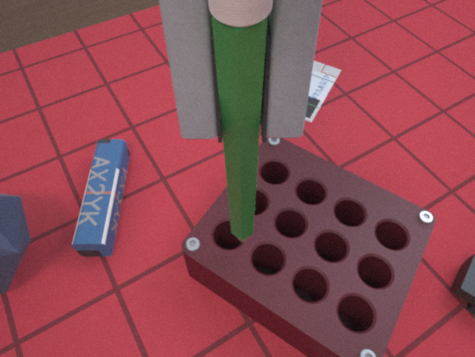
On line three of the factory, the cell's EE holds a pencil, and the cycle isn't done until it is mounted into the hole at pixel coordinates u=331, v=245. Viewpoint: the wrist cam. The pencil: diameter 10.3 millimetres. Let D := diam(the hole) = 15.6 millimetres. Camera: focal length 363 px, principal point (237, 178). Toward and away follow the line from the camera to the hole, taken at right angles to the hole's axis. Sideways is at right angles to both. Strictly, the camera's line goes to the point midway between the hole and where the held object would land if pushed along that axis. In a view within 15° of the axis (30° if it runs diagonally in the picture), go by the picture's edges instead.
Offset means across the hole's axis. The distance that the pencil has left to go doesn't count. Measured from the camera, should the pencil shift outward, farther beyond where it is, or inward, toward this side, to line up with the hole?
Outward
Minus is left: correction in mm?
39.8 mm
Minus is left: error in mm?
-39.8 mm
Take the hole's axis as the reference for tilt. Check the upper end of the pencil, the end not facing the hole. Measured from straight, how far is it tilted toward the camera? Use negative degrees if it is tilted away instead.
6°
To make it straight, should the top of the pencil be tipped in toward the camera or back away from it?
It should be tipped 6 degrees back away from the camera.
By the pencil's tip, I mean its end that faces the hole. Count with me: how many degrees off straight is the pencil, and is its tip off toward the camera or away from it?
6 degrees, away from the camera.
